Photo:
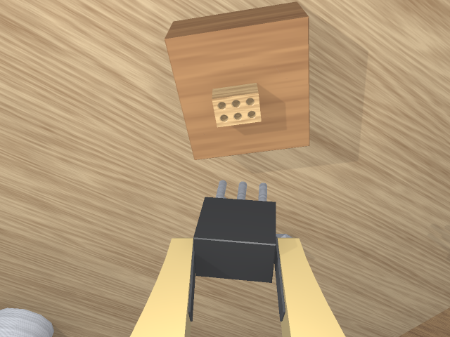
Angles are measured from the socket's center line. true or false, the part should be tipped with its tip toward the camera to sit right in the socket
true
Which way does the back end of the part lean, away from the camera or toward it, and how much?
Toward the camera, 5 degrees.
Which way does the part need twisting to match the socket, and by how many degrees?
Counterclockwise, 8°
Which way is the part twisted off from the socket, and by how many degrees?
Clockwise, 8°
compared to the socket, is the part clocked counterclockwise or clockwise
clockwise
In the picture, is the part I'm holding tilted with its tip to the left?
No
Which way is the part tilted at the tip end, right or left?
Right
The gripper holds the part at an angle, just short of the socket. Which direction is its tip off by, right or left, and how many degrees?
Right, 6 degrees
